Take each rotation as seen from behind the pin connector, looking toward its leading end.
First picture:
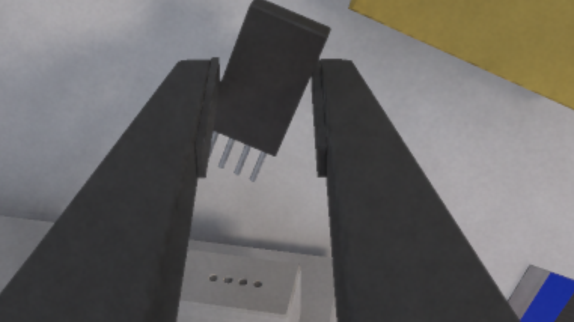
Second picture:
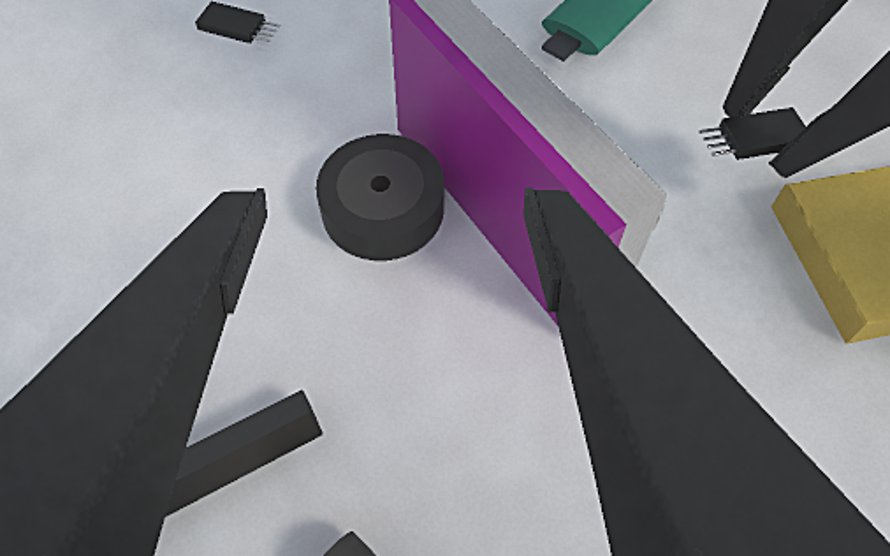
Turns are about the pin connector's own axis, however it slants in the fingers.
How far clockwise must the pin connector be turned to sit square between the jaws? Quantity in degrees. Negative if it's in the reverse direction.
-12
